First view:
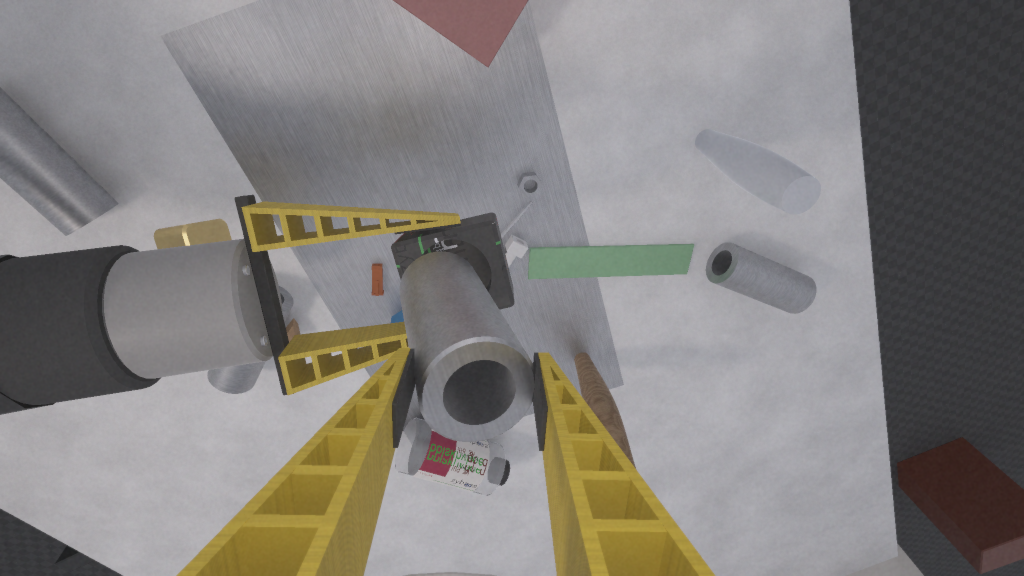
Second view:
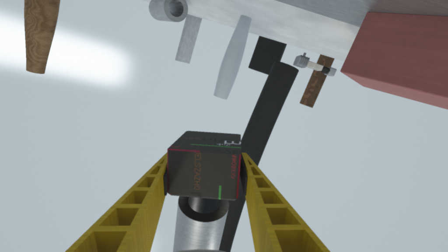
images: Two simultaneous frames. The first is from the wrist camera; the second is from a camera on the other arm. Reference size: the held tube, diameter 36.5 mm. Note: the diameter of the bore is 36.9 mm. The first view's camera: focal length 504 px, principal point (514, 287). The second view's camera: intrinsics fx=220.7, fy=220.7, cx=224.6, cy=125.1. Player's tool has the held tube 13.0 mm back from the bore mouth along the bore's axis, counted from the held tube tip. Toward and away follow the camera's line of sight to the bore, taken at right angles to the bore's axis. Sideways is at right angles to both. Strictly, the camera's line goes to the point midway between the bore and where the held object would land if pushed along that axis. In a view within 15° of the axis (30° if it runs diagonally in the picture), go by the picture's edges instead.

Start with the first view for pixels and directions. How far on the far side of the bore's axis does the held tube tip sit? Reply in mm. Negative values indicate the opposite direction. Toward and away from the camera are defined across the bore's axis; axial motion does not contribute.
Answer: 4.2
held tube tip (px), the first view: (439, 289)
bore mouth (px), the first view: (453, 277)
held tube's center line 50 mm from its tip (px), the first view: (457, 336)
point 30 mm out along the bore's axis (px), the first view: (447, 295)
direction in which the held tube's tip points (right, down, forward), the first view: [-0.27, -0.34, 0.90]
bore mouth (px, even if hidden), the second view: (207, 181)
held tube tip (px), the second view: (204, 201)
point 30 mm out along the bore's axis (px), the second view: (206, 217)
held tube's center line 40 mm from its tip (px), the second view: (197, 239)
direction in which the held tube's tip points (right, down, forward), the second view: [0.17, -0.89, -0.42]
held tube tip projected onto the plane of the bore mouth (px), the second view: (204, 184)
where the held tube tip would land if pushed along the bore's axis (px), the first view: (443, 281)

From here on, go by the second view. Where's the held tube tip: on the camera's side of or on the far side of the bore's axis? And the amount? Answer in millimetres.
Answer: camera's side, 5.5 mm

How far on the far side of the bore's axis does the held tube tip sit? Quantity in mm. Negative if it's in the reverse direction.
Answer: -5.5

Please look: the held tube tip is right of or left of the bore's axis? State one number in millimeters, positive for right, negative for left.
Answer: -1.9

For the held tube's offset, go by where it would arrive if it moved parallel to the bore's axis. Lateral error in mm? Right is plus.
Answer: -1.9 mm
